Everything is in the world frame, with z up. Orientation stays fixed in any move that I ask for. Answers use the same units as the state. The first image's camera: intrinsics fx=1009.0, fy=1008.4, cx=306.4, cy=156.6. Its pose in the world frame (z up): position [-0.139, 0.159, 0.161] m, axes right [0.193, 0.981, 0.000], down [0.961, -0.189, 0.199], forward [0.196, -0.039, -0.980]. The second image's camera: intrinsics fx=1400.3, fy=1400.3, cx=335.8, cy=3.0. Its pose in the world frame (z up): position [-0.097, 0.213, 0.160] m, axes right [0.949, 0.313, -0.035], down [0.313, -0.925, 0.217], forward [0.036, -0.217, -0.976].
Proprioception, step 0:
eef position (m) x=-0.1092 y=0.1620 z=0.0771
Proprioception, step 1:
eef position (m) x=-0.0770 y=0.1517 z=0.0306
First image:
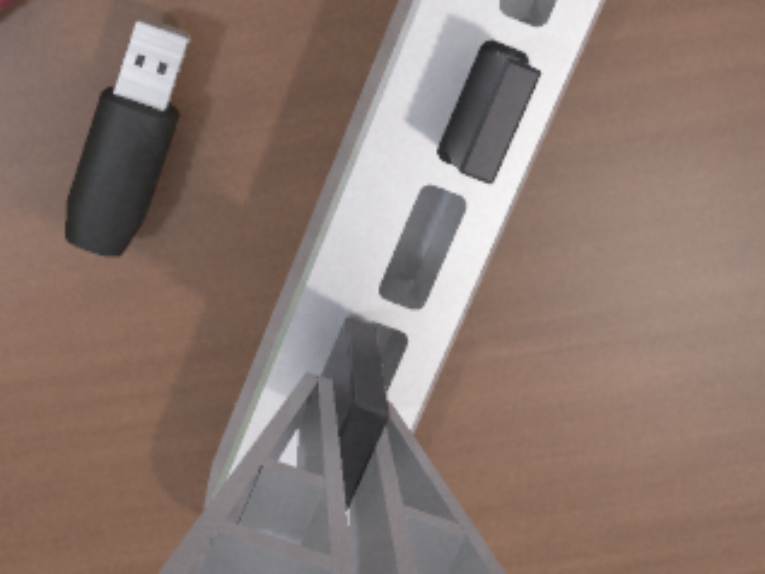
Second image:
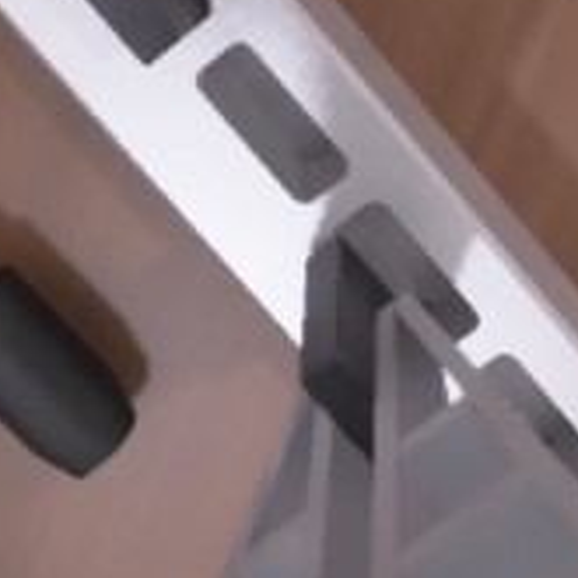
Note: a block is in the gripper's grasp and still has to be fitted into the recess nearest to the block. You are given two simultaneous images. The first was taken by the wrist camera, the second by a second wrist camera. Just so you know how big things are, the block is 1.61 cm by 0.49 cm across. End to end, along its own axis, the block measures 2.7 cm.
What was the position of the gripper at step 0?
x=-0.1092 y=0.1620 z=0.0771
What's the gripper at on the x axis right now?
-0.0770 m
